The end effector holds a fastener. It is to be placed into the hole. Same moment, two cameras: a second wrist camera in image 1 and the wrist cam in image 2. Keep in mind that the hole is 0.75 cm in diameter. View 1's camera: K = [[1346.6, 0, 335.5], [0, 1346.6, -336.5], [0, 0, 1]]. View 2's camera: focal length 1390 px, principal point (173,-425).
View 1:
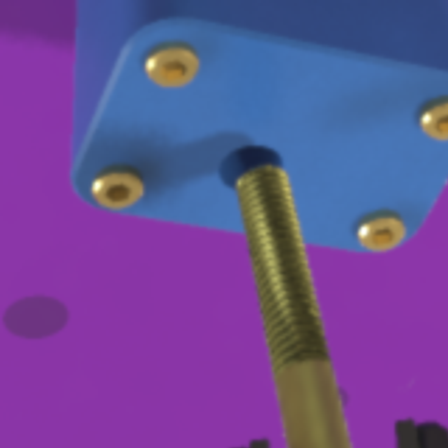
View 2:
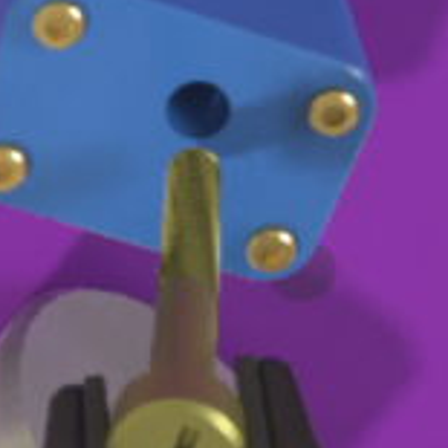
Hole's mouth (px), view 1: (251,168)
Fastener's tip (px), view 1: (262,182)
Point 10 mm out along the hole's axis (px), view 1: (259,241)
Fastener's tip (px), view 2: (194,170)
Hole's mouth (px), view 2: (198,110)
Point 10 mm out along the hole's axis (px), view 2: (203,166)
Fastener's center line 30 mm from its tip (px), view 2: (182,361)
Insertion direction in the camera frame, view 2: [-0.04, -0.22, 0.97]
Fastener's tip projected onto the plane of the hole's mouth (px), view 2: (191,140)
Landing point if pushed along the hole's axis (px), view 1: (257,144)
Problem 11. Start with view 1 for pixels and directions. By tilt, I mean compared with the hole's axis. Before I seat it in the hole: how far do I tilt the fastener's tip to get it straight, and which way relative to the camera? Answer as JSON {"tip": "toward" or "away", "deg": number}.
{"tip": "away", "deg": 5.2}
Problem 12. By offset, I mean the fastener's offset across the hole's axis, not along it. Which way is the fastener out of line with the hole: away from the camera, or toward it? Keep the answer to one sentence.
It is out of line toward the camera.
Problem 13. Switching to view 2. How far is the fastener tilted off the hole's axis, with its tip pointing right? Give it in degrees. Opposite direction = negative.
4.7
